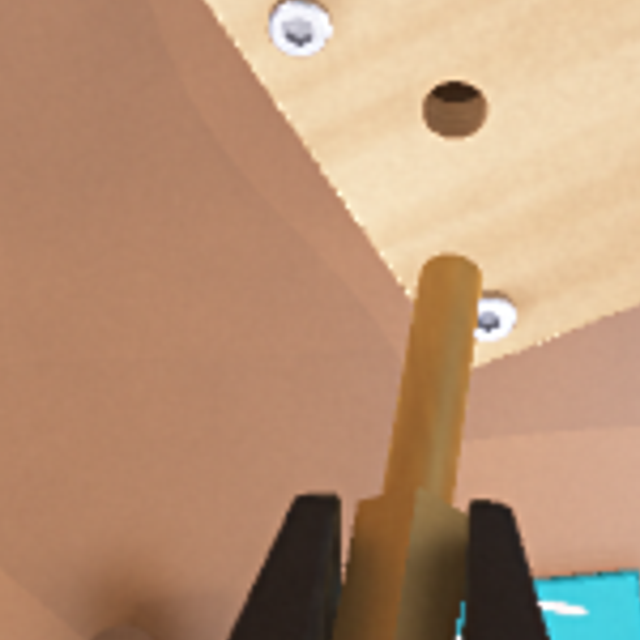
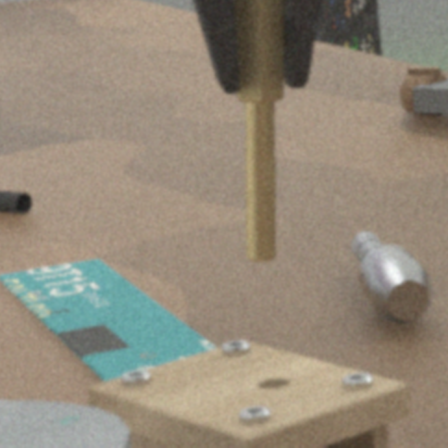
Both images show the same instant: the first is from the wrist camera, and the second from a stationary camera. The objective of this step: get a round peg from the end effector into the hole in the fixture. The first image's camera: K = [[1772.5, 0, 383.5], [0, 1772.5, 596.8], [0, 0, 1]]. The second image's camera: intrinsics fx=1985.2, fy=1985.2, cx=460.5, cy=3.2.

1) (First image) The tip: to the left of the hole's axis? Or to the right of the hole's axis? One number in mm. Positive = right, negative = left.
0.2
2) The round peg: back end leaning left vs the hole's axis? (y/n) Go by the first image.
yes
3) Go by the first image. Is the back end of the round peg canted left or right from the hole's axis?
left
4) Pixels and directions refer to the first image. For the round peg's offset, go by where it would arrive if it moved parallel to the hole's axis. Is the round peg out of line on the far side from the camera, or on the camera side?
On the far side from the camera, 0.7 mm.
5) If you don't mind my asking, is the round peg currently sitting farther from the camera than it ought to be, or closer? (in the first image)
farther
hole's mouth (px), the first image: (454, 110)
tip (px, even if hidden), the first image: (451, 274)
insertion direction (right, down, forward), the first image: [0.05, -0.75, 0.66]
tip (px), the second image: (261, 259)
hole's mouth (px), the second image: (273, 383)
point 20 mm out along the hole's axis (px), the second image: (262, 255)
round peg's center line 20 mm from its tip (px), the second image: (260, 128)
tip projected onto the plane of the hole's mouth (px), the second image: (272, 382)
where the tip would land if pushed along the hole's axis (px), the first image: (456, 118)
